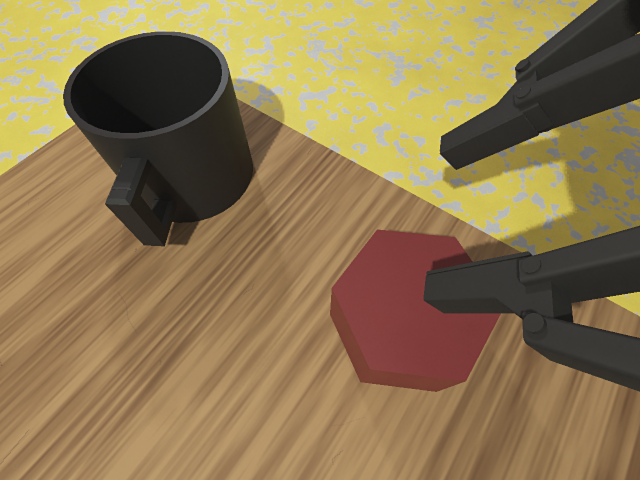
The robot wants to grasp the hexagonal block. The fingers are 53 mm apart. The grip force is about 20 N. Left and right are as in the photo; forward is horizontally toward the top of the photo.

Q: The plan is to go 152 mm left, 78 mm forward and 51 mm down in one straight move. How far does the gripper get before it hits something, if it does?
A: About 115 mm
